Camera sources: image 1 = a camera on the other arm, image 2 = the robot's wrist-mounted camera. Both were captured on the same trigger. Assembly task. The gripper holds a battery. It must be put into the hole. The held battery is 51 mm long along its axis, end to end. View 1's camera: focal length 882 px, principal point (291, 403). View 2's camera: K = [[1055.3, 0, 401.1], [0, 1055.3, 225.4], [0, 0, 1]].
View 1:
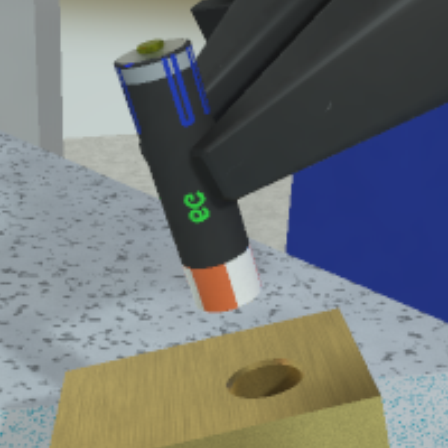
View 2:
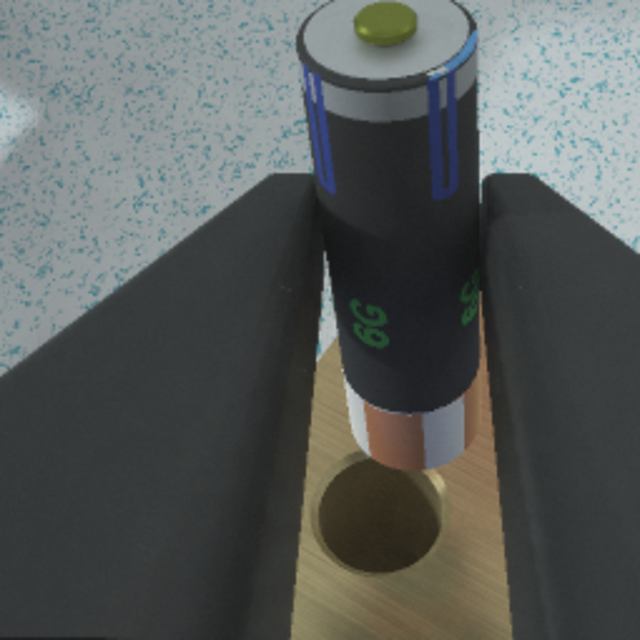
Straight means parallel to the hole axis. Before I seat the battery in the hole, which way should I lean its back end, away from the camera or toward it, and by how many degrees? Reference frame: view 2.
Toward the camera, by 5 degrees.

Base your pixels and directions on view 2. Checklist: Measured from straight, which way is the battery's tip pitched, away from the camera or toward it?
The tip is pitched 5° toward the camera.

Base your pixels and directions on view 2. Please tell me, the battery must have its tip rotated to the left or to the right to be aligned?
To the left.

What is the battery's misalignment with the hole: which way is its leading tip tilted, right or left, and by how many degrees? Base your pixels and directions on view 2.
Right, 2 degrees

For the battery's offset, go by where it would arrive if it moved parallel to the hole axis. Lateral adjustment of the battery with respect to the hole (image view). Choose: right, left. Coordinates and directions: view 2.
Left

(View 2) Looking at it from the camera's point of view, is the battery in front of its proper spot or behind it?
behind
